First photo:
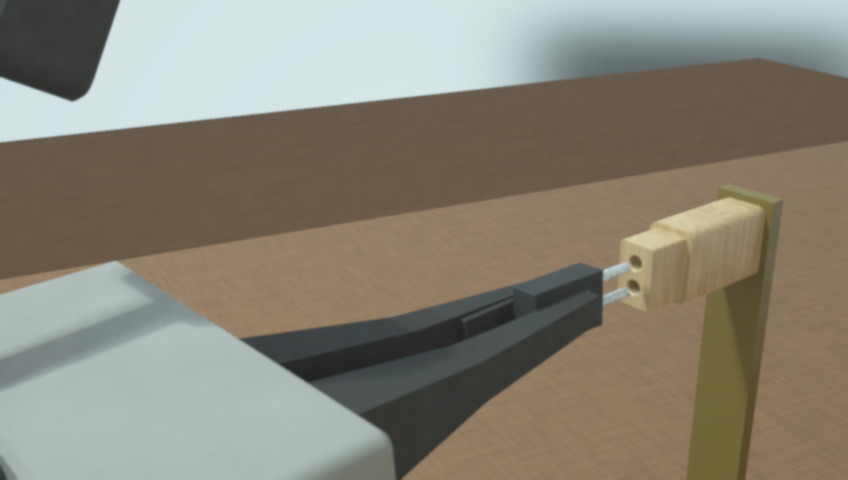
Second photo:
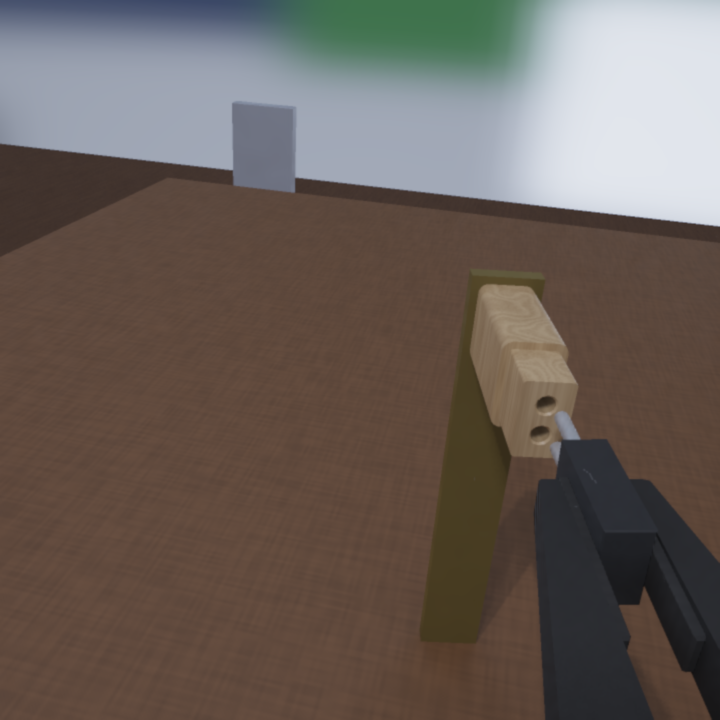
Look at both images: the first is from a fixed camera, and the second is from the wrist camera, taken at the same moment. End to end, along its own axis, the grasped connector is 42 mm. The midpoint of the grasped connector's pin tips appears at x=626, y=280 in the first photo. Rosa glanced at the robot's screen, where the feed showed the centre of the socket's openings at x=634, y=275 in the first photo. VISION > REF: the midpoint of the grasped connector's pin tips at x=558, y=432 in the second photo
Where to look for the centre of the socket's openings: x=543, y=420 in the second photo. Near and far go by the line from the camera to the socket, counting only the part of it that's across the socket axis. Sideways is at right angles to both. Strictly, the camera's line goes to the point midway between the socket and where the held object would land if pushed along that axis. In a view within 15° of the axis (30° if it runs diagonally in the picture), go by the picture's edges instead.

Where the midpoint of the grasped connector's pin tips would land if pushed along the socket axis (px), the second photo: x=552, y=418
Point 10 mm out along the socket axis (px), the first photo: x=612, y=283
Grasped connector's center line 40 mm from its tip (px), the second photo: x=617, y=560
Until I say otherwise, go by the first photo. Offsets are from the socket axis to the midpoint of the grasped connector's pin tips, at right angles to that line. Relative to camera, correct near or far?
Far
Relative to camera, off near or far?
Near
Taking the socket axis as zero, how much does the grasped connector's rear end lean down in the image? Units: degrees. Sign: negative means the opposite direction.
0.3
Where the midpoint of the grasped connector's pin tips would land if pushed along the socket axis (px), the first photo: x=639, y=275
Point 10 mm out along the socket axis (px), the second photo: x=554, y=445
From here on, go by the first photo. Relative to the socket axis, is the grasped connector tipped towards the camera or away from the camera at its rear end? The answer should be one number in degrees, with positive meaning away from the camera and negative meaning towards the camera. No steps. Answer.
-0.1
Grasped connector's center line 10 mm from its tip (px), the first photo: x=603, y=288
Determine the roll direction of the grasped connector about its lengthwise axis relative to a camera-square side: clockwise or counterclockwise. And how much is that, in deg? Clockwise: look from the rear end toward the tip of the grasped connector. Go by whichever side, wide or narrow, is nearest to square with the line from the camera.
Clockwise, 30.7°
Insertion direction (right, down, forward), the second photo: [0.00, -0.46, 0.89]
